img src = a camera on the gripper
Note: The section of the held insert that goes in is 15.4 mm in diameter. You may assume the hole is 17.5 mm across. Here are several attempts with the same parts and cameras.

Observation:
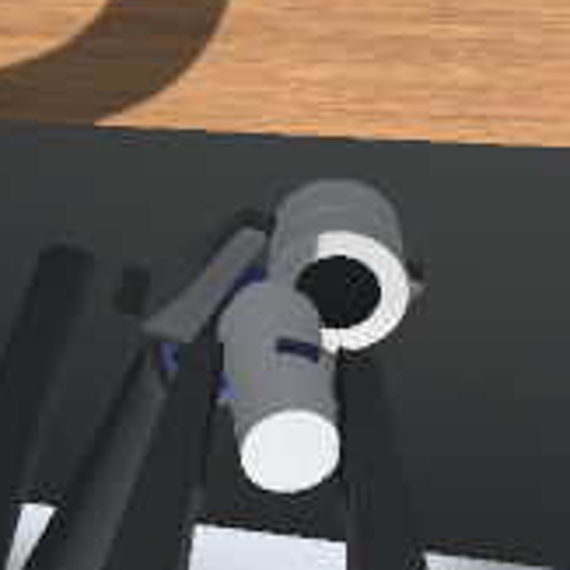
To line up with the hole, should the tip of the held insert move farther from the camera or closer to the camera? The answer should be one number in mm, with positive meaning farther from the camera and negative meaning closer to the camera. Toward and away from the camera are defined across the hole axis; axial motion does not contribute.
-3.5
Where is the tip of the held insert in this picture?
(265, 309)
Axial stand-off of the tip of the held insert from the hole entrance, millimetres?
1.2 mm

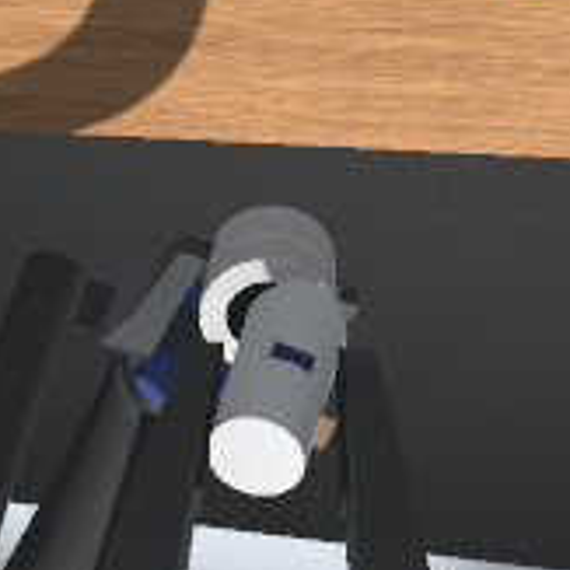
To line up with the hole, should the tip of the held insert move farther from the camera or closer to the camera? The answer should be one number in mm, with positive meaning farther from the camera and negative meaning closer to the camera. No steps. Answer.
+5.7
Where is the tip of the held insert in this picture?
(303, 307)
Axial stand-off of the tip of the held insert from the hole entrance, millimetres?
4.0 mm

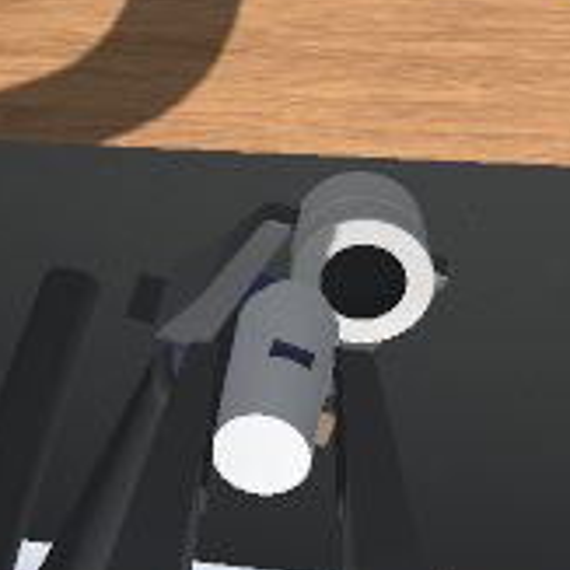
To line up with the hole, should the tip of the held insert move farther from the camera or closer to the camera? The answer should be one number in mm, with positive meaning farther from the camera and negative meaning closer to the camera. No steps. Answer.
-4.8
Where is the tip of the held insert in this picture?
(293, 308)
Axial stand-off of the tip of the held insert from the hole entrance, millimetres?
1.2 mm

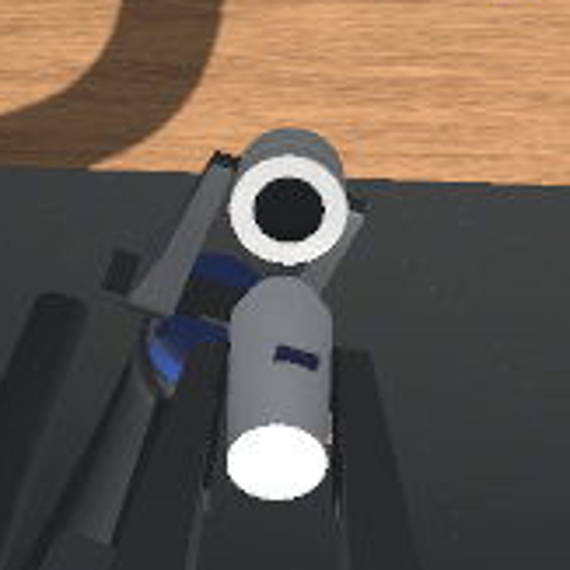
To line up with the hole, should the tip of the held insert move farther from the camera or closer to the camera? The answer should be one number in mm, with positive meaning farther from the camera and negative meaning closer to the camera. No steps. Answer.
-2.9
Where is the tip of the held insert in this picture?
(281, 303)
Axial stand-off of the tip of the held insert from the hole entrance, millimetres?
42.1 mm

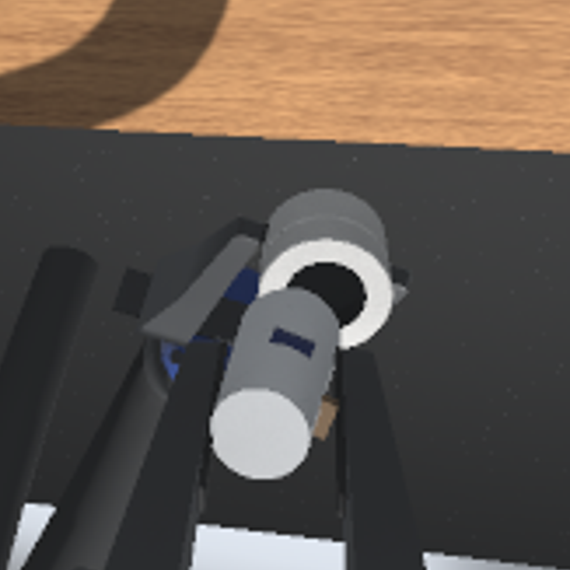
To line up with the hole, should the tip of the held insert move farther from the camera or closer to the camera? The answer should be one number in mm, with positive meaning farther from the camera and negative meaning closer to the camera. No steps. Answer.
+1.6
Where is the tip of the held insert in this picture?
(295, 319)
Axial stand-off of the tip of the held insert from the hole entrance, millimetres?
10.7 mm

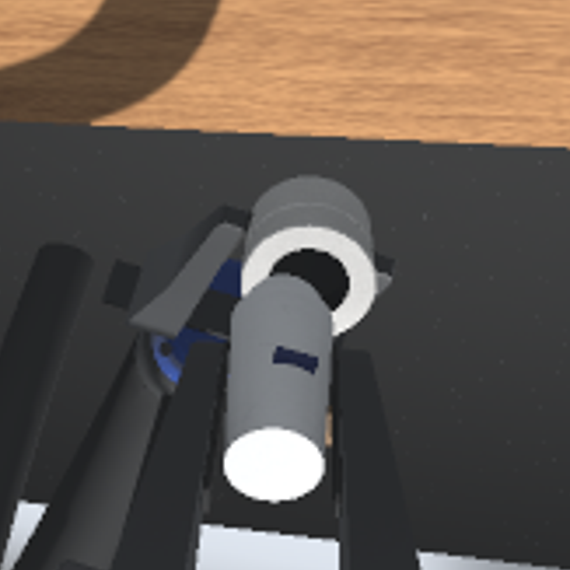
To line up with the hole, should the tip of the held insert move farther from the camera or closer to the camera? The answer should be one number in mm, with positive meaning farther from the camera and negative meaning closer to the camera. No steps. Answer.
+2.4
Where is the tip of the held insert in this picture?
(283, 302)
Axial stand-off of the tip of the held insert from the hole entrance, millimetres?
10.6 mm
